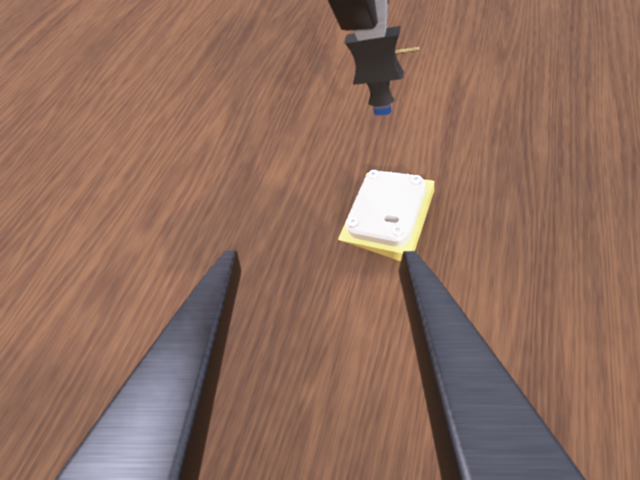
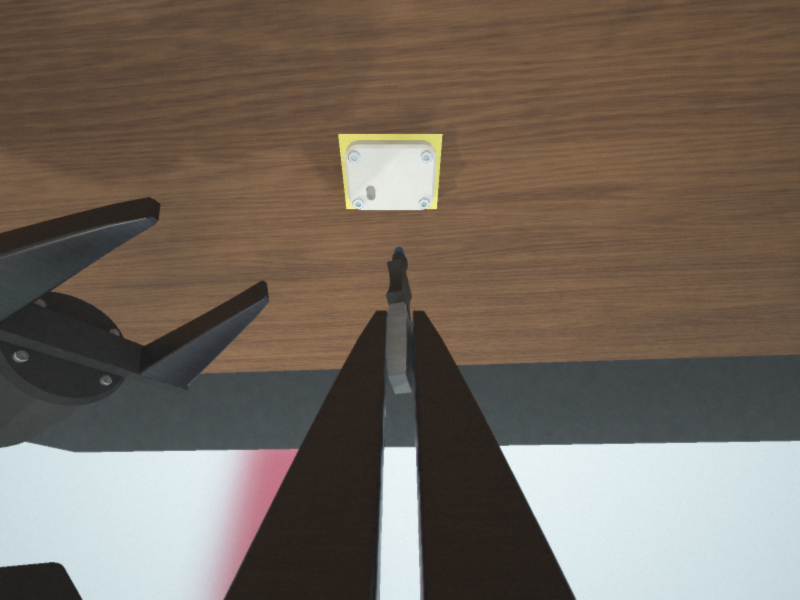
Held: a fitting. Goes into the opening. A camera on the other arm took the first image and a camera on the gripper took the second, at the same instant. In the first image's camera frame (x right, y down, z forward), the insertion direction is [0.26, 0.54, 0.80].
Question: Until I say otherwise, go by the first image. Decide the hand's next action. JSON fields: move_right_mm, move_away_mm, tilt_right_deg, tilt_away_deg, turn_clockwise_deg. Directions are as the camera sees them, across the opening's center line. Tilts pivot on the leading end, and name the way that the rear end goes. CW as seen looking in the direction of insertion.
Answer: {"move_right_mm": -4.0, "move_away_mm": -15.7, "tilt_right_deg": 0, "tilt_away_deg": 0, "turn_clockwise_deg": 12}
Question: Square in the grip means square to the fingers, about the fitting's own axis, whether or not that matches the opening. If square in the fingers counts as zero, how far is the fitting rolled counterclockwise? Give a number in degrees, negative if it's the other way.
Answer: 12
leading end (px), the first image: (382, 112)
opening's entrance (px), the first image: (391, 219)
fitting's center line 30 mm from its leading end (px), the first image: (373, 48)
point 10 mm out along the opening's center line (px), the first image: (389, 208)
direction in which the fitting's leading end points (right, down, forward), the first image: [0.26, 0.54, 0.80]
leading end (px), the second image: (400, 253)
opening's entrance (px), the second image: (370, 192)
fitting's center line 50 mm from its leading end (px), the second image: (400, 344)
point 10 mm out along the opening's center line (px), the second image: (369, 202)
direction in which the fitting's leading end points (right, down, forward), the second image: [0.00, -0.69, 0.72]
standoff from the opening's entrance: 60 mm
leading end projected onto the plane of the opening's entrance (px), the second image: (400, 188)
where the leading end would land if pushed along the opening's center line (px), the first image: (395, 196)
